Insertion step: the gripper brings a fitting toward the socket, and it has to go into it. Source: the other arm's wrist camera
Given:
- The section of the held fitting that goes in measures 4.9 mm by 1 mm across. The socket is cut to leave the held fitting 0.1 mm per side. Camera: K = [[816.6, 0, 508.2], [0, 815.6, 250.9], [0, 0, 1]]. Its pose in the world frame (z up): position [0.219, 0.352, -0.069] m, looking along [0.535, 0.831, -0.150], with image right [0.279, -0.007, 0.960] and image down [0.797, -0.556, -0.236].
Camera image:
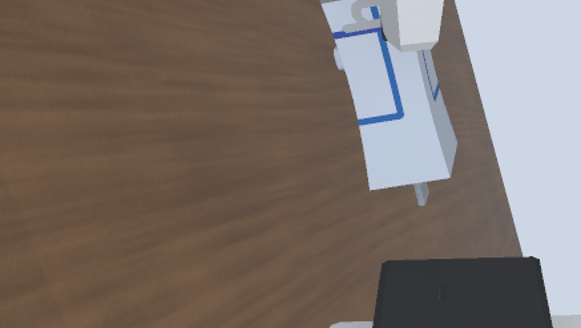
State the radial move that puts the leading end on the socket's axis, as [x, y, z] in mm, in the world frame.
[0.7, 1.2, 1.8]
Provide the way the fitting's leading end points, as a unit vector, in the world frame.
[0.99, -0.10, -0.11]
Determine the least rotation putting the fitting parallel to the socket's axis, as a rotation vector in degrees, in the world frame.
[1, 10, 1]
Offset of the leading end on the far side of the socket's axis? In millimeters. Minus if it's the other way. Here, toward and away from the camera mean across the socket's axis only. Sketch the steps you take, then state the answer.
Leading end at (423, 198), socket at (442, 291)
Gap along the axis ≈ 15.4 mm
Pushed straight in, it lands at (428, 295)
Its miss has a component of 3.7 px towards the camera
Scale that way ≈ 3.65 px/mm
Offset = 3.7 / 3.65 = 1.0 mm
Answer: -1.0
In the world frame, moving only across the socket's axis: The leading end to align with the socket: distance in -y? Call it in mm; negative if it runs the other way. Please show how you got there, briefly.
Move right ≈ 2.0 mm, along [0.29, 0.09, 0.95]
Move away from the camera ≈ 1.0 mm, along [0.05, 0.99, -0.11]
y: 2.0 × 0.09 + 1.0 × 0.99 = 1.2 mm
Answer: -1.2
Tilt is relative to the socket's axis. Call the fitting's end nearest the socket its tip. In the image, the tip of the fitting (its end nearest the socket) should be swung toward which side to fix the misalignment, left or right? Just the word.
left
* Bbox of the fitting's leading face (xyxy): [418, 190, 429, 206]
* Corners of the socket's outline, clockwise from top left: (438, 282), (446, 282), (446, 300), (438, 300)
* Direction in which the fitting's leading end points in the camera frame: [0.17, 0.87, 0.47]
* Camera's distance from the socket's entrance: 11.9 cm
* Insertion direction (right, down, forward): [-0.01, 0.88, 0.48]
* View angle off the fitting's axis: 67°
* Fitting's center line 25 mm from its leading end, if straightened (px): (414, 9)
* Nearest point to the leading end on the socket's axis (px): (438, 194)
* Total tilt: 10°
